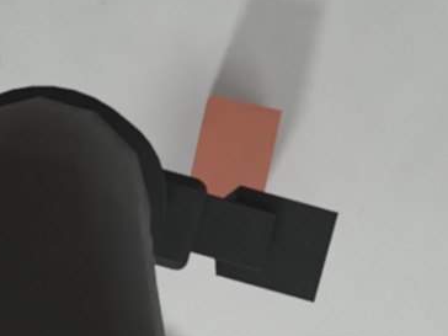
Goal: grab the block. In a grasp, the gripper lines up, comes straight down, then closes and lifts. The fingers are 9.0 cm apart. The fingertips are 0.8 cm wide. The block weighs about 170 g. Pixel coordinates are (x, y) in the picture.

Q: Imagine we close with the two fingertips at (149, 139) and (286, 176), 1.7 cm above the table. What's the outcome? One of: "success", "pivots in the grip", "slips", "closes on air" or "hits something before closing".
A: success
